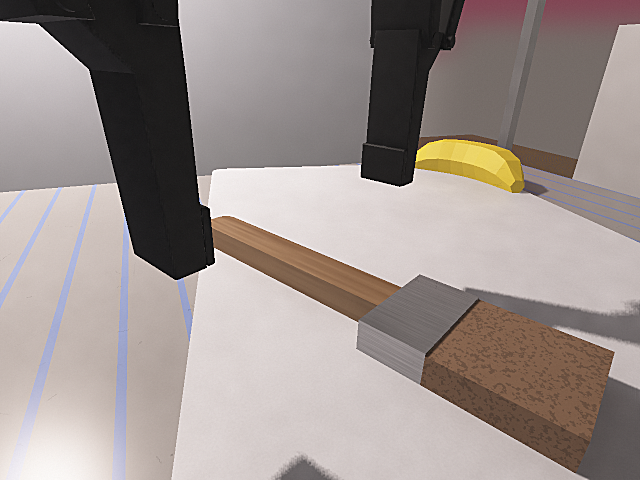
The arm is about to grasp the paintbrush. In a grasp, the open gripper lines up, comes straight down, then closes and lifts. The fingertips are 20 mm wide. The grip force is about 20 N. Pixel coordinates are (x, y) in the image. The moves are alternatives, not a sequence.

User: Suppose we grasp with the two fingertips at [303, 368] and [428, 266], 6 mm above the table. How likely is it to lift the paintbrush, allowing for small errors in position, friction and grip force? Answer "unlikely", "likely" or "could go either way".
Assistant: likely

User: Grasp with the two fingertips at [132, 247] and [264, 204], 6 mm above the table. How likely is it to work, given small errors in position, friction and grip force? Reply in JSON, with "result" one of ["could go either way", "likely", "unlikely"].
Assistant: {"result": "unlikely"}

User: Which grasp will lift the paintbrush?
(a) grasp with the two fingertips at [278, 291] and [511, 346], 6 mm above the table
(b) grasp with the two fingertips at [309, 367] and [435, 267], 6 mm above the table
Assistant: (b)

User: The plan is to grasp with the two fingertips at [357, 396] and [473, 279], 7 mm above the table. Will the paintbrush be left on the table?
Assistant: No.

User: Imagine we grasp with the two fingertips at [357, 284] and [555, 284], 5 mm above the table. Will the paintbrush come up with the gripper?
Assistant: No

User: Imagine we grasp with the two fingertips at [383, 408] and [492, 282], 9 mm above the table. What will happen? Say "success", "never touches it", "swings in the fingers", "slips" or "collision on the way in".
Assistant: success

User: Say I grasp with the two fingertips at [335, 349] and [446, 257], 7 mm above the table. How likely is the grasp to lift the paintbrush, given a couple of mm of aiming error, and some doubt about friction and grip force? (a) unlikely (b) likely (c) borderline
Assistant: b
